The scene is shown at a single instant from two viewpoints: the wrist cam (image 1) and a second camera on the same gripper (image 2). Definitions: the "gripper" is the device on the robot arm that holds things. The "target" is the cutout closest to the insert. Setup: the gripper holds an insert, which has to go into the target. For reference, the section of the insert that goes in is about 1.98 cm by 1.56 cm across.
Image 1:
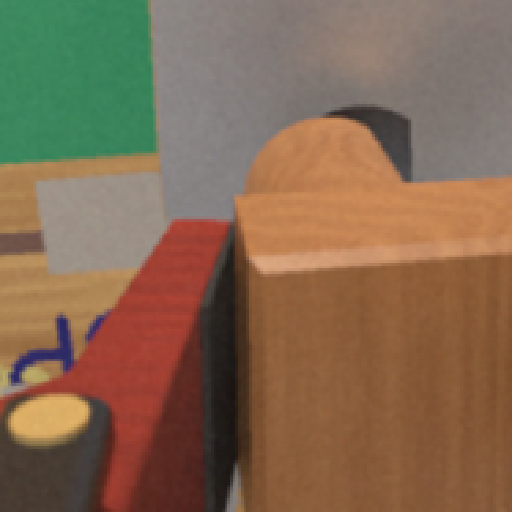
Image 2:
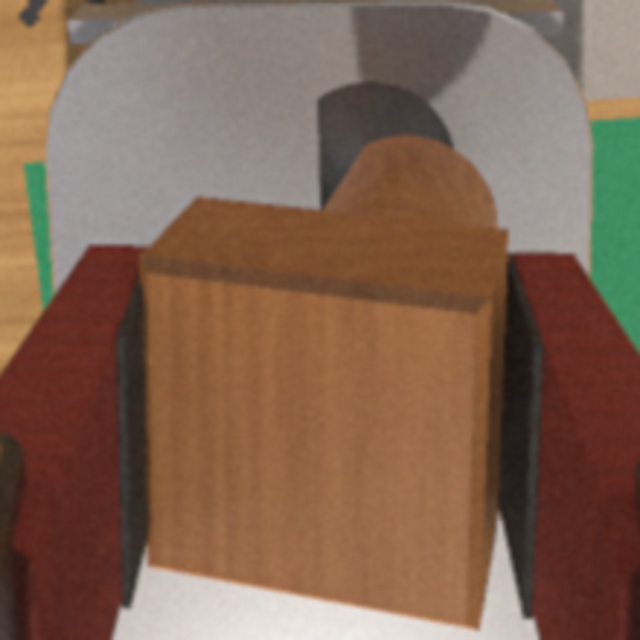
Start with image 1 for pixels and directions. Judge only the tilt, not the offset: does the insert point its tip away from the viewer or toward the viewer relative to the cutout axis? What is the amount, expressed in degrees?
away, 2°
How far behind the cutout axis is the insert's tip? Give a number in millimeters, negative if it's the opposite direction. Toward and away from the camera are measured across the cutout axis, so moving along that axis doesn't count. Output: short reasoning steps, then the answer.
Image 1: tip at x=323, y=194, cutout at x=363, y=182
Image 2: tip at x=412, y=217, cutout at x=370, y=164
Let g be the gap along the axis, d the offset away from image 1's camera, and s the offset to the right in image 1
s ≈ -4.9 mm
In image 1 it looks 2.0 mm out along the axis: 0.36 g + 0.93 d + 0.04 s = 2.0
In image 2 it looks 6.5 mm out along the axis: 0.33 g - 0.92 d - 0.22 s = 6.5
Solving: g = 11.1 mm, d = -1.9 mm
Answer: -1.9
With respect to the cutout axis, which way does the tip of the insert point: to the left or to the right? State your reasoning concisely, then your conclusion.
Tip at x=323, y=194
30 mm back along its center line: x=373, y=304
If it were straight, that would be at x=302, y=309
The difference has a component of 70.2 px to the right
At about 10.18 px/mm, that's 70.2 / 10.18 = 6.9 mm
Its back end leans asin(6.9 / 30) = 13° that way, so its tip points to the left
Answer: left
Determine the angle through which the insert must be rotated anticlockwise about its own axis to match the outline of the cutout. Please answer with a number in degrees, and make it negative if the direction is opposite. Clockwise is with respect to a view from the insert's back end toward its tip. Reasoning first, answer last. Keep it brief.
Across its tip, its midline runs from x=261, y=198 to x=384, y=190
Matched to the cutout, that would run from x=261, y=200 to x=384, y=188
So it's rolled about 2° clockwise
Answer: 2
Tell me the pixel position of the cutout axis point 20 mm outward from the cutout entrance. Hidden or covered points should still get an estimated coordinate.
x=357, y=244
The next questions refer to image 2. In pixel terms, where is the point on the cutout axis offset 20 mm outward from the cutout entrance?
x=375, y=225
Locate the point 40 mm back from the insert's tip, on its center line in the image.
x=331, y=391
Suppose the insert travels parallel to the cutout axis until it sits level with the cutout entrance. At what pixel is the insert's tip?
x=406, y=184
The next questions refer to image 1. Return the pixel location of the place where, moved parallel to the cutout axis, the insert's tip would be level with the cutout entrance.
x=329, y=163
